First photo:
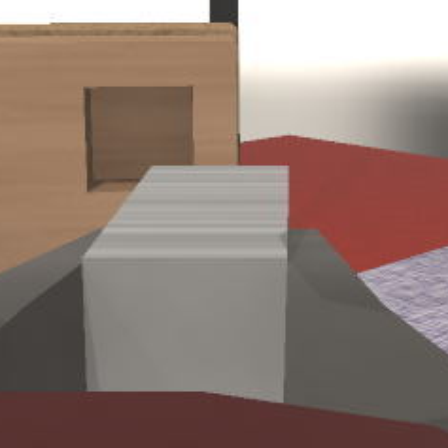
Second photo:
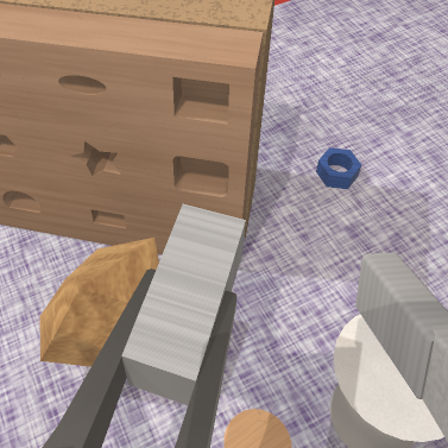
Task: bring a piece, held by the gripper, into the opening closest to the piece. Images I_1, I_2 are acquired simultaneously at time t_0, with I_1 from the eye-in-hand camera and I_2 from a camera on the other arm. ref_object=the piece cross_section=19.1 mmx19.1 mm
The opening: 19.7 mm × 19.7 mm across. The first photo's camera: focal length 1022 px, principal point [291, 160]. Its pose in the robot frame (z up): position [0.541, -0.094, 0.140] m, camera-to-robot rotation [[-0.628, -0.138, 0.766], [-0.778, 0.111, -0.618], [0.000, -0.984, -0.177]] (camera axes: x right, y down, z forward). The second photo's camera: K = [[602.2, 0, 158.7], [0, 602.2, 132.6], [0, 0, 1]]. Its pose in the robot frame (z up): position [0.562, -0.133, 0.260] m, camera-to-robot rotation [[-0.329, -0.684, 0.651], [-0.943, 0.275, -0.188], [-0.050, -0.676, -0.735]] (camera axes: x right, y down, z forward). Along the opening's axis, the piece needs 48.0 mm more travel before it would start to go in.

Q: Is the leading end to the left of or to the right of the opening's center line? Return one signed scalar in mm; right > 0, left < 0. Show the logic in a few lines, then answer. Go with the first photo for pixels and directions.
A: Leading end at [221, 232], opening at [139, 139]
Gap along the axis ≈ 48.0 mm
Pushed straight in, it lands at [212, 169]
Its miss has a component of 72.1 px right
Scale that way ≈ 5.42 px/mm
Offset = 72.1 / 5.42 = 13.3 mm
Final answer: 13.3
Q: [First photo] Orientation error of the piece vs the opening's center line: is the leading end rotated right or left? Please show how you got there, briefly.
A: Leading end at [221, 232]
30 mm back along its center line: [202, 297]
If it were straight, that would be at [230, 297]
The difference has a component of 27.3 px left
At about 8.95 px/mm, that's 27.3 / 8.95 = 3.1 mm
Its rear end leans asin(3.1 / 30) = 6° that way, so its leading end points right
Final answer: right
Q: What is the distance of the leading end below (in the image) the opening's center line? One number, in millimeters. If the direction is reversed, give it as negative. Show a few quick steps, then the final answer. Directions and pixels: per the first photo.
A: Leading end at [221, 232], opening at [139, 139]
Gap along the axis ≈ 48.0 mm
Pushed straight in, it lands at [212, 169]
Its miss has a component of 31.3 px toward the bottom of the picture
Scale that way ≈ 5.28 px/mm
Offset = 31.3 / 5.28 = 5.9 mm
Final answer: 5.9
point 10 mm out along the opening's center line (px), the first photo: [137, 148]
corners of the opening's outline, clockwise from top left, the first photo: [83, 87], [192, 86], [194, 190], [87, 192]
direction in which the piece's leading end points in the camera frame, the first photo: [0.00, -0.17, 0.98]
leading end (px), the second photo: [213, 230]
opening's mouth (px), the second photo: [200, 101]
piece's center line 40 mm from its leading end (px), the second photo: [170, 353]
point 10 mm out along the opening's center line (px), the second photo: [195, 121]
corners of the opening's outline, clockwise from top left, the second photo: [172, 76], [229, 84], [227, 124], [174, 116]
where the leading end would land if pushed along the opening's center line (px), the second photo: [237, 118]
